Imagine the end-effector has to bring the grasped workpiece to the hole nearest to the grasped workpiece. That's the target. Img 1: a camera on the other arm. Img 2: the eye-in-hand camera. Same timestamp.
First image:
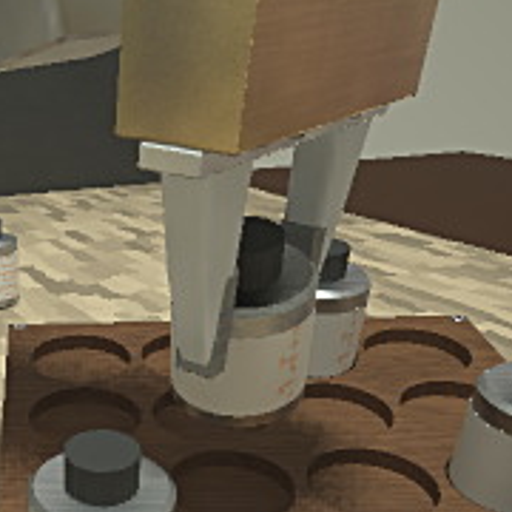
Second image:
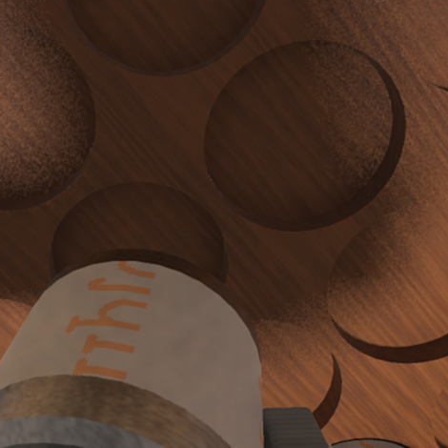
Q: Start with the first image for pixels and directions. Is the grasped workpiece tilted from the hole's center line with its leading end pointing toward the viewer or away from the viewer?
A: Away
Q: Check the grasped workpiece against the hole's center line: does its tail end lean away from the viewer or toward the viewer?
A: Toward
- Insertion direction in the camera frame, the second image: [0.05, -0.35, 0.94]
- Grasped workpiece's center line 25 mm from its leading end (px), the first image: (240, 327)
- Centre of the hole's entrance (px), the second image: (137, 266)
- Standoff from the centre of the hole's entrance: 38.4 mm
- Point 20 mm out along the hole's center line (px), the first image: (237, 439)
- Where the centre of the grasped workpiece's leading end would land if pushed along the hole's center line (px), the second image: (140, 255)
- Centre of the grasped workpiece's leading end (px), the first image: (236, 389)
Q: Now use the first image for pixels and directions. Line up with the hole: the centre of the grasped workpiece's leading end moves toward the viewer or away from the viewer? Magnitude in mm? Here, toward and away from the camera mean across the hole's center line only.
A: 2.0 mm toward
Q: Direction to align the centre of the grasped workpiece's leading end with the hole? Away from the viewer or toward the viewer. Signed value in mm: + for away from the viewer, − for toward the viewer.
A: -2.0
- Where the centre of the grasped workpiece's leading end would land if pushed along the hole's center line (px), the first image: (224, 481)
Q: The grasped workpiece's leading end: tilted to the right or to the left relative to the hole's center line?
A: Right
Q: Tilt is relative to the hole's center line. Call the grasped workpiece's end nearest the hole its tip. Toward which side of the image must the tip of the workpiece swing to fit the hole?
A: Left
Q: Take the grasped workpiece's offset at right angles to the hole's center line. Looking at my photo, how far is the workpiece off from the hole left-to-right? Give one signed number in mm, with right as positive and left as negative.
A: -2.6 mm
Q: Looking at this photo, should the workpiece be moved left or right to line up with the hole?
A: It should be moved right.
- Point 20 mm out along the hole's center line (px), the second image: (138, 307)
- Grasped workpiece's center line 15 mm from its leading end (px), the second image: (128, 398)
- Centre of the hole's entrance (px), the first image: (230, 485)
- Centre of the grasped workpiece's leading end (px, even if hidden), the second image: (142, 344)
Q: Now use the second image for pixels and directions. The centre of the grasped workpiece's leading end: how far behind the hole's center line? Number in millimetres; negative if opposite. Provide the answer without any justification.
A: -3.2
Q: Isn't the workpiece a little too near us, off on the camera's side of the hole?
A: Yes
